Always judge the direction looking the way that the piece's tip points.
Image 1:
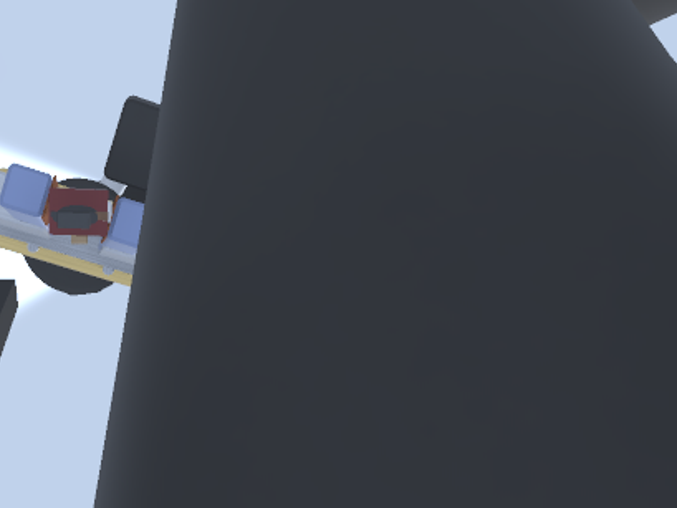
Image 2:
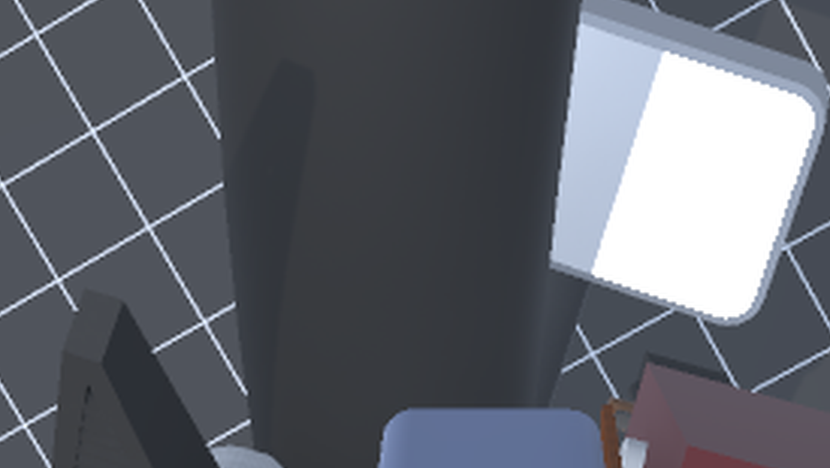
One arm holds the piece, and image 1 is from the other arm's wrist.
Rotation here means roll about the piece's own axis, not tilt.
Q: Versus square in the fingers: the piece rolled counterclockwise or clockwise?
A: clockwise
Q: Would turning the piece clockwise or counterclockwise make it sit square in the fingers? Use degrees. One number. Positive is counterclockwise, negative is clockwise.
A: 15
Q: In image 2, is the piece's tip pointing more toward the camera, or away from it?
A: away
